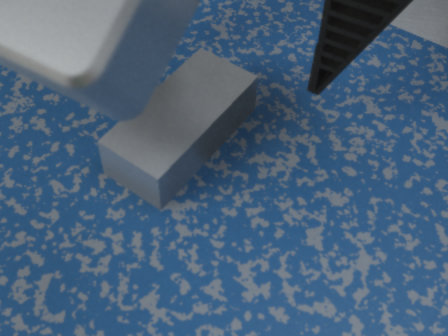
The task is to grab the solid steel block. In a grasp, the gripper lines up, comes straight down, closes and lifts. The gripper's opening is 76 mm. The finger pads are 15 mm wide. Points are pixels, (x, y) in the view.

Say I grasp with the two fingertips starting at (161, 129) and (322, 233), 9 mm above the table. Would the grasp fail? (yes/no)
yes
